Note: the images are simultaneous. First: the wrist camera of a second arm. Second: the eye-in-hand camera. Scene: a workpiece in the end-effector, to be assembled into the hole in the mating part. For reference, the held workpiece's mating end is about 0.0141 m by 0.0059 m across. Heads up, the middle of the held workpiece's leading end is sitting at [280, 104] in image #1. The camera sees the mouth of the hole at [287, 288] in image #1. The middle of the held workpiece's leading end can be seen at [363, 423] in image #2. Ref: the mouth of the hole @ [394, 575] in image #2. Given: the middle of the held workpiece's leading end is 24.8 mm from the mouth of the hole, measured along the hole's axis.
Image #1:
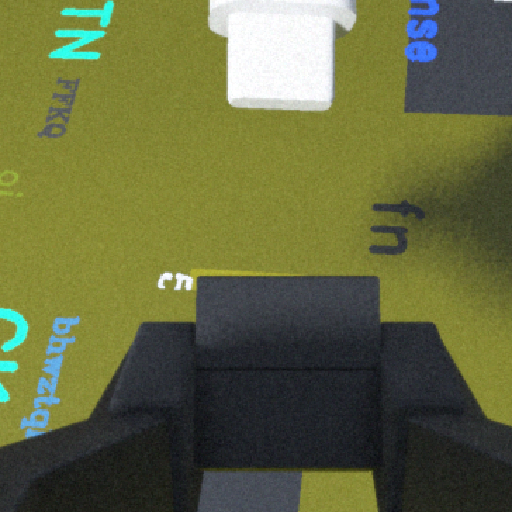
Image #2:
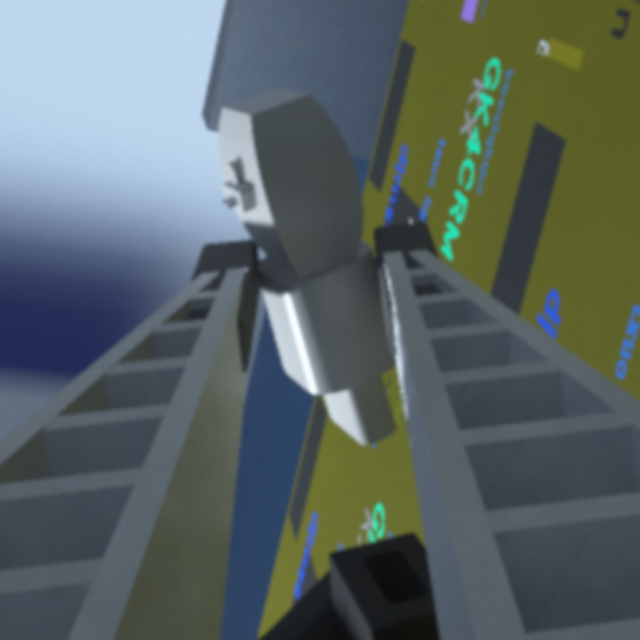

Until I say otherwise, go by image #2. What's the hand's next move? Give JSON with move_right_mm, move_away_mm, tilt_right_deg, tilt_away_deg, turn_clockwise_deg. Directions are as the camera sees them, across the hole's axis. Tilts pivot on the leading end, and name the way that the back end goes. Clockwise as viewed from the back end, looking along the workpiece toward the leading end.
{"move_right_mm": 2.7, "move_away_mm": -0.2, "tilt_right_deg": 11, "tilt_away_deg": 4, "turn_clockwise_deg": 7}
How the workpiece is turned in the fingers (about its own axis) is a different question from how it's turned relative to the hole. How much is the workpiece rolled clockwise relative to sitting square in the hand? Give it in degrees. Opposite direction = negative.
-22
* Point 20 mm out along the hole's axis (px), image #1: [287, 146]
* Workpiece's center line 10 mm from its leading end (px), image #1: [281, 28]
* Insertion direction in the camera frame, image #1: [0.00, 0.99, -0.14]
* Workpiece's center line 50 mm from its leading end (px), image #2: [266, 105]
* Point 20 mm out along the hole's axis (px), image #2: [384, 453]
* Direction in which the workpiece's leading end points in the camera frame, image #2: [0.25, 0.93, 0.25]
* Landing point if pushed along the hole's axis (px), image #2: [376, 576]
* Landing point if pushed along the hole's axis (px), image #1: [280, 284]
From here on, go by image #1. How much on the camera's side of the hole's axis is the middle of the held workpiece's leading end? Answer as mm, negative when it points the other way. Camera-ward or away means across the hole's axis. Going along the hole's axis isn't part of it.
2.6
